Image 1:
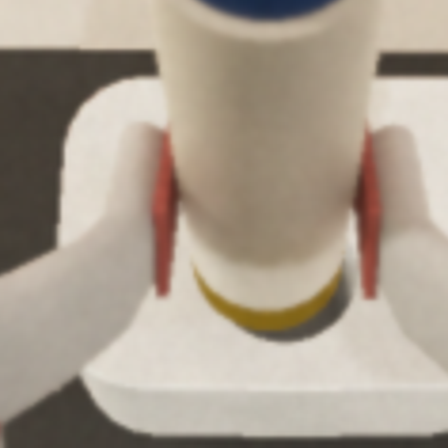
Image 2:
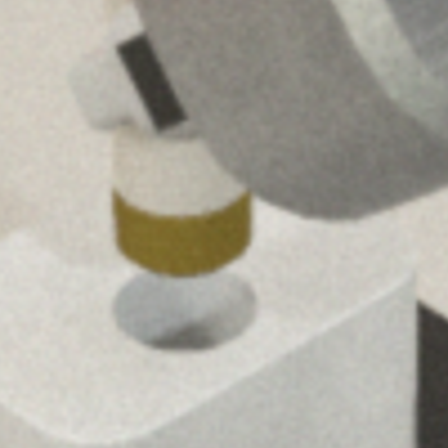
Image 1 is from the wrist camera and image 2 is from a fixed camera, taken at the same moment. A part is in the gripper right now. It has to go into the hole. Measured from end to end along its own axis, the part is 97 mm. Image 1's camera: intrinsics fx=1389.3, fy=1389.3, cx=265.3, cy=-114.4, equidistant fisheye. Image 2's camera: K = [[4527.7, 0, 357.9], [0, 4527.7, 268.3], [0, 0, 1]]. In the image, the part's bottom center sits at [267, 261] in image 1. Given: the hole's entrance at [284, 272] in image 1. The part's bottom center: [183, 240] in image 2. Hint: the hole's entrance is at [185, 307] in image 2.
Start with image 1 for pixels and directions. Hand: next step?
Shift the part 2 mm right and 3 mm away from the camera. Then slide it straight in.
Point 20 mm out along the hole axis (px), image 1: [287, 218]
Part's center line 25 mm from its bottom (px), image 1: [267, 183]
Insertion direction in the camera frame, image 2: [0.00, 0.79, 0.61]
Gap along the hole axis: 13 mm
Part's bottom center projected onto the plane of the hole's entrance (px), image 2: [186, 323]
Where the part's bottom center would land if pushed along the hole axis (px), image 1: [266, 292]
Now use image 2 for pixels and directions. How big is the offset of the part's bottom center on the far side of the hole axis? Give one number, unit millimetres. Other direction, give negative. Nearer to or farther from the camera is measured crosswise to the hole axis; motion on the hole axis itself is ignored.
-3
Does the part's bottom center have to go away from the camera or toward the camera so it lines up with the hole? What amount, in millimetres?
Away, 3 mm
